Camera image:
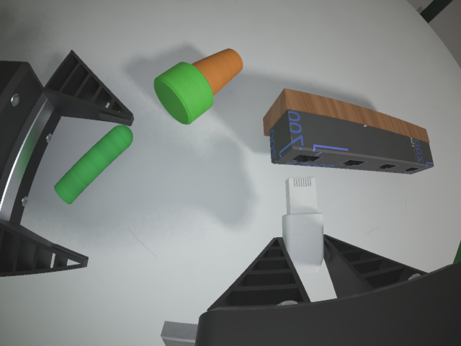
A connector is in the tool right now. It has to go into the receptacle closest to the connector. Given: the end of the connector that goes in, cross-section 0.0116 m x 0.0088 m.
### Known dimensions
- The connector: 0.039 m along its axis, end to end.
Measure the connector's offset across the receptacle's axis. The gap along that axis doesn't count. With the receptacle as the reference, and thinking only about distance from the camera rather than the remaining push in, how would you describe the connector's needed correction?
Further from the camera

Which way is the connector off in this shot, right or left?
It's off to the left.

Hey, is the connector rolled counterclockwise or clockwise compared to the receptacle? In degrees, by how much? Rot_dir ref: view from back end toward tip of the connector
counterclockwise, 13°
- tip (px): (299, 178)
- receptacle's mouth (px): (306, 158)
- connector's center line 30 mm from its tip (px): (302, 249)
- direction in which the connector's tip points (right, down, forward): [0.00, -0.97, 0.25]
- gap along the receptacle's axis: 11.3 mm
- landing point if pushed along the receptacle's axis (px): (297, 153)
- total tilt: 0°
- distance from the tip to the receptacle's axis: 8.7 mm
